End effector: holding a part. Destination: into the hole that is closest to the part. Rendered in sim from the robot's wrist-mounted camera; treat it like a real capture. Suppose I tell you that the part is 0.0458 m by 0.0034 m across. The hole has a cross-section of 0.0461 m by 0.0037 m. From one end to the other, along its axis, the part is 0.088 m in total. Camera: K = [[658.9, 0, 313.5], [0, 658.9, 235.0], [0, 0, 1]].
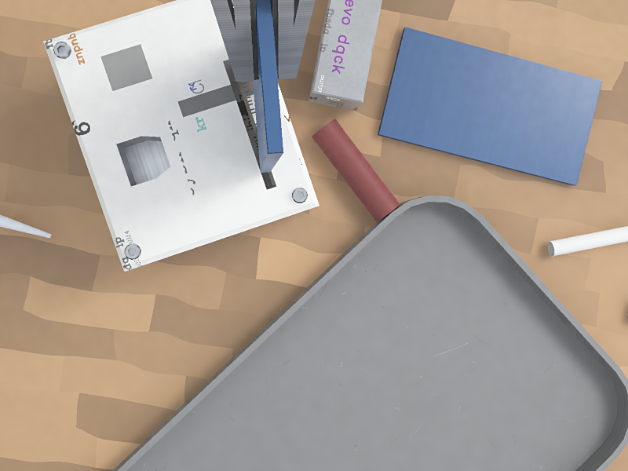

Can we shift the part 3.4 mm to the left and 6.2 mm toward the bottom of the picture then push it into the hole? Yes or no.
No. Roll the part 14.0 deg anticlockwise, as seen from its tail end. Then make that move, and push it straight in.

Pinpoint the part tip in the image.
(259, 104)

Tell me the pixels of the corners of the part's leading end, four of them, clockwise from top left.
(249, 36), (259, 35), (270, 172), (260, 172)

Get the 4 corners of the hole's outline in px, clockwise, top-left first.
(222, 61), (233, 57), (276, 186), (266, 189)

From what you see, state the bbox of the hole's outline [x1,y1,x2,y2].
[222, 57, 276, 189]

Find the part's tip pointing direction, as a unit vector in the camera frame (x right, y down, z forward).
[-0.10, -0.05, 0.99]

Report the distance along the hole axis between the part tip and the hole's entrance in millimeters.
Can't tell exactly from nearly end-on: probably 0 to 19 mm. A side view would help.

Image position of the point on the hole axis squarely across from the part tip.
(249, 122)
